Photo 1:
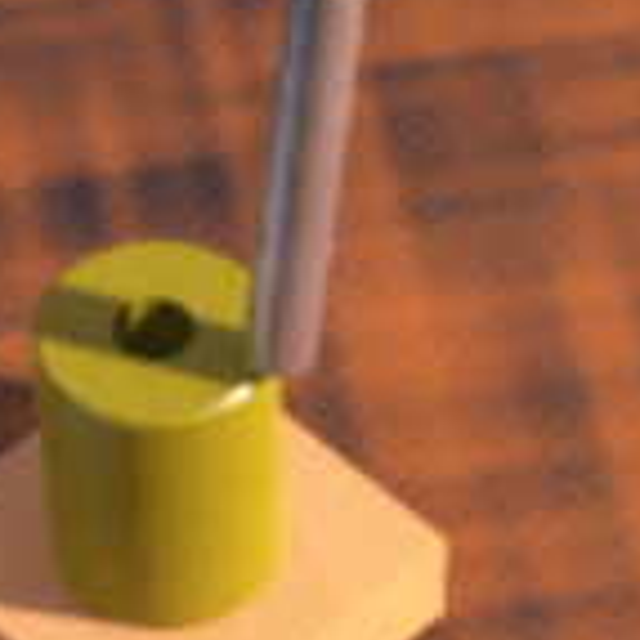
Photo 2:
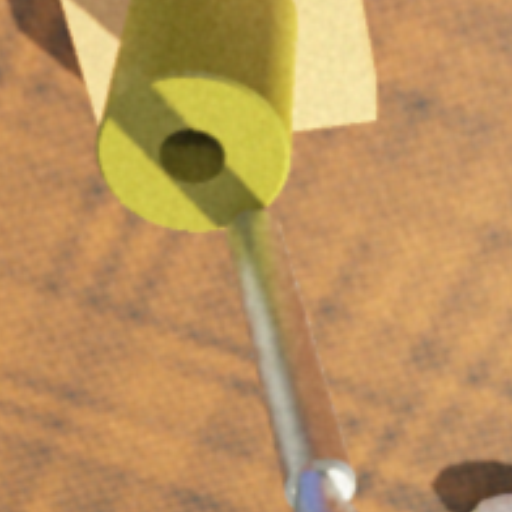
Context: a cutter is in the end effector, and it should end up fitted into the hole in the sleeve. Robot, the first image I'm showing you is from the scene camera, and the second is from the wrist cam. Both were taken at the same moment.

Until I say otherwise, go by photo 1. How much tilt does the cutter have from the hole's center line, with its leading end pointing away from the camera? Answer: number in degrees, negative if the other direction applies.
-10
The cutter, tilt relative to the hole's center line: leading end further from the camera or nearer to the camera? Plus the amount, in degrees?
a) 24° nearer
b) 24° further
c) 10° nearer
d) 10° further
c
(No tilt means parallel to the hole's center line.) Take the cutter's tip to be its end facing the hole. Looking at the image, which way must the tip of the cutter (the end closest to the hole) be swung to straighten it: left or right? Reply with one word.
right
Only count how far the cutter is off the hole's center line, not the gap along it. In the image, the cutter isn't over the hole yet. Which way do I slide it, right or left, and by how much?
Left, 8.1 mm
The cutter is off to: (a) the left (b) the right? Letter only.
b
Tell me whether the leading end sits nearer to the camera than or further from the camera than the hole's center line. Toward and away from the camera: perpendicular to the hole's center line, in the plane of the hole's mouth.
Nearer
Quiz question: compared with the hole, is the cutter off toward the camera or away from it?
Toward it
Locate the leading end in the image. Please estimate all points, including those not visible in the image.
(277, 360)
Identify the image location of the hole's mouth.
(154, 329)
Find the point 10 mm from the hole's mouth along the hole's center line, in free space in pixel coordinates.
(148, 227)
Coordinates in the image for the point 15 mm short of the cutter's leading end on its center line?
(301, 179)
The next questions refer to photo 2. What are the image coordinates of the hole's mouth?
(192, 156)
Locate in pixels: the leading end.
(252, 231)
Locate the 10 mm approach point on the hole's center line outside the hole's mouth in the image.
(181, 230)
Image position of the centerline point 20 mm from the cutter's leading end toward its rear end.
(291, 376)
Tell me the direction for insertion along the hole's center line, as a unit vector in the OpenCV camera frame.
[0.01, -0.50, 0.87]
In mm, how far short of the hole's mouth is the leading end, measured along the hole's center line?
0.6 mm
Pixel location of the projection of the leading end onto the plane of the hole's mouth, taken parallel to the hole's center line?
(252, 226)
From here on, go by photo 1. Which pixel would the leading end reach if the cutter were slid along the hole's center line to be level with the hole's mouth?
(277, 366)
